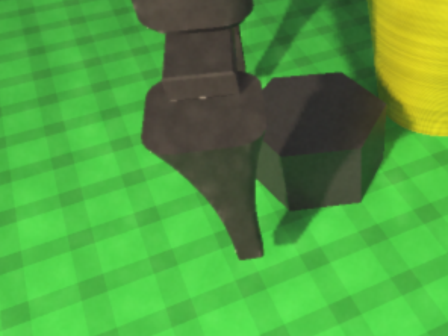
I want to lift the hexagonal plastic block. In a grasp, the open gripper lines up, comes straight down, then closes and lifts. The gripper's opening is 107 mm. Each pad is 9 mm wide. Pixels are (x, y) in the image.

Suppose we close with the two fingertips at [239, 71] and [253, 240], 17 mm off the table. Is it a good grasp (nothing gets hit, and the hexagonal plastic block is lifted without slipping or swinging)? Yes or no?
No
